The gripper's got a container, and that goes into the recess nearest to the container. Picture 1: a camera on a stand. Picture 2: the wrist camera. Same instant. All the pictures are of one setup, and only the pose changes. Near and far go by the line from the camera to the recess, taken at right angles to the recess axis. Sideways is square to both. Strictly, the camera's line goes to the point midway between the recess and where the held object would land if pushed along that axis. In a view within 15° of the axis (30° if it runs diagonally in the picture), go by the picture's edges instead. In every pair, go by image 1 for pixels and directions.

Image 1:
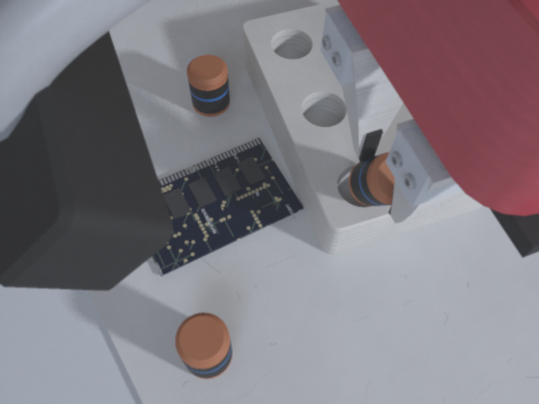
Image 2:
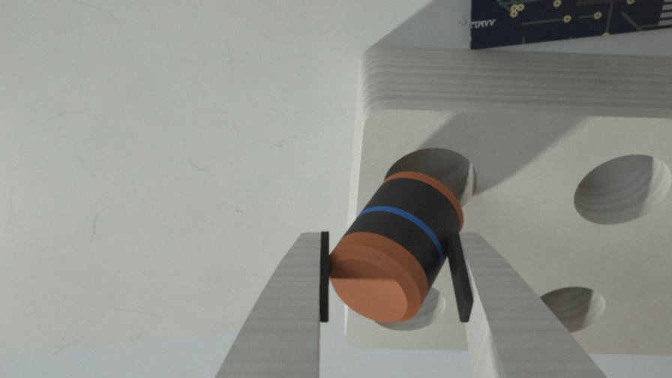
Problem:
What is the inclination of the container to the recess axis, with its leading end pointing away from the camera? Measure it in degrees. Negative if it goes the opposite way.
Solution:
22
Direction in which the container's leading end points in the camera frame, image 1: [-0.18, 0.03, 0.98]

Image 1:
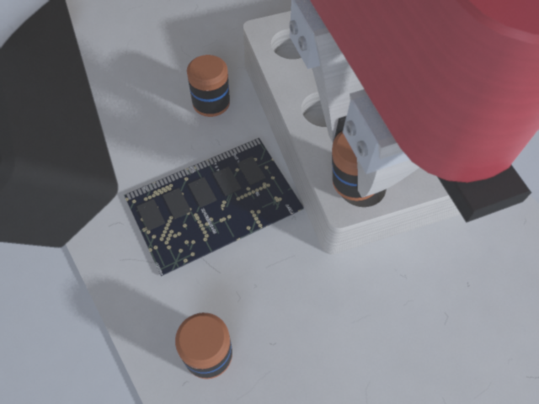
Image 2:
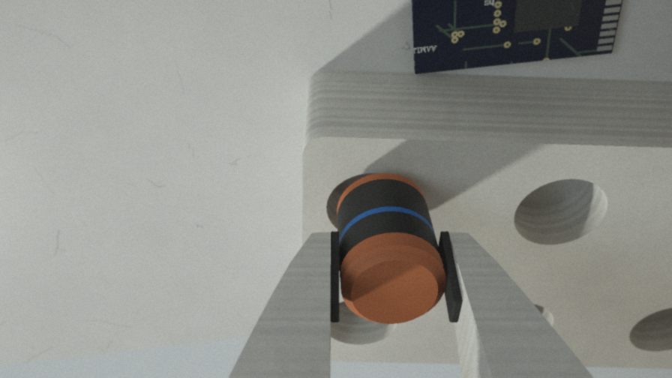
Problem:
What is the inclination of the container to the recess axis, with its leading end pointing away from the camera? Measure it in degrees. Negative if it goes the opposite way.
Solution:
4
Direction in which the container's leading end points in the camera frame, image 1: [0.11, 0.46, 0.88]

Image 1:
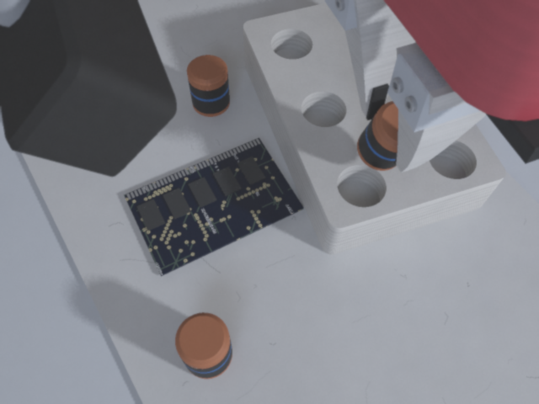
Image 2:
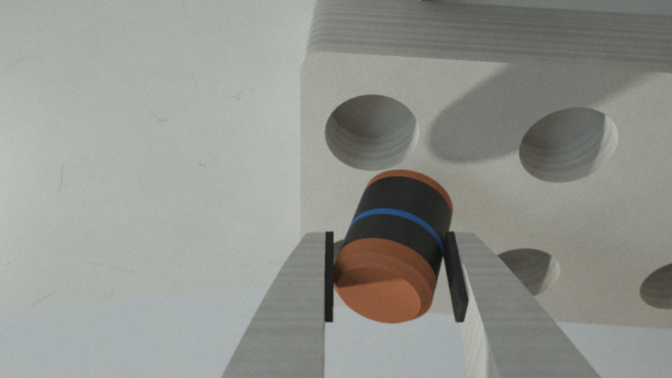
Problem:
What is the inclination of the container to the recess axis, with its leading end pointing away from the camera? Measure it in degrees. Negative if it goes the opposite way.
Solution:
10
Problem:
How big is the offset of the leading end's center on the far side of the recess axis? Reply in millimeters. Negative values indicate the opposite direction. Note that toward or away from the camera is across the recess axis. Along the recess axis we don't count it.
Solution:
14.5
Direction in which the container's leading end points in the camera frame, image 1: [-0.12, 0.27, 0.96]

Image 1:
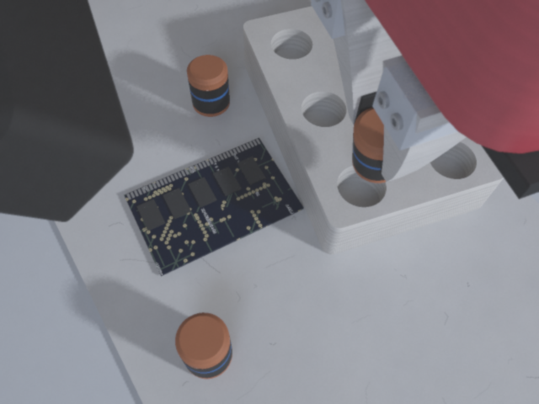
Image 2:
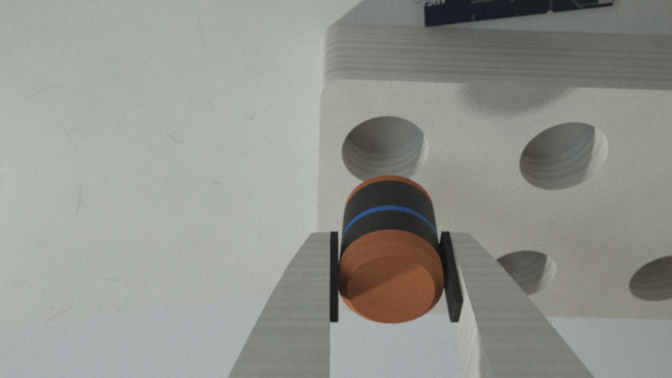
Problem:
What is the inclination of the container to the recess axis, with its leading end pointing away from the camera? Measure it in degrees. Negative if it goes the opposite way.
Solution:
10
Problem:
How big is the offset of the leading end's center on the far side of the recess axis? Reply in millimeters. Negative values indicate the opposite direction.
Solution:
2.8
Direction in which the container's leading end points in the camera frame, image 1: [0.13, 0.36, 0.92]

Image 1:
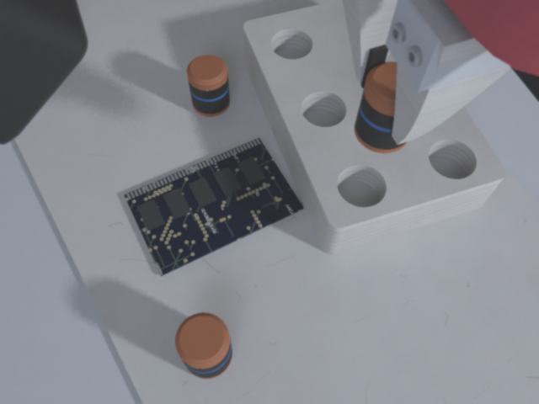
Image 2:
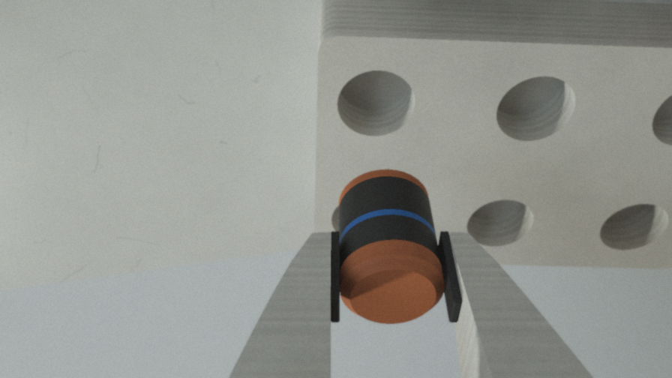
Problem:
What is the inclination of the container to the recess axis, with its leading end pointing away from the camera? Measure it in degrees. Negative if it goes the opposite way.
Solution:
0
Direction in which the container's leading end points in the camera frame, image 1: [-0.01, 0.49, 0.87]
